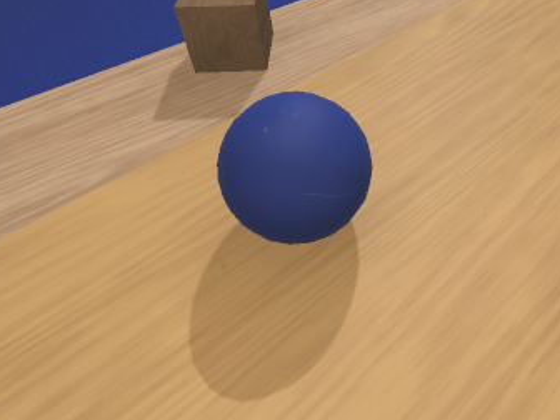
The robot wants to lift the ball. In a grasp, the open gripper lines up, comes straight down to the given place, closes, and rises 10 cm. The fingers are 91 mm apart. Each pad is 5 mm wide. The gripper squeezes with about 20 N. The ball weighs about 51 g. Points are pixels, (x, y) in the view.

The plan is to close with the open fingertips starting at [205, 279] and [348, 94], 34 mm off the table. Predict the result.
It's held firmly, and lifts cleanly.
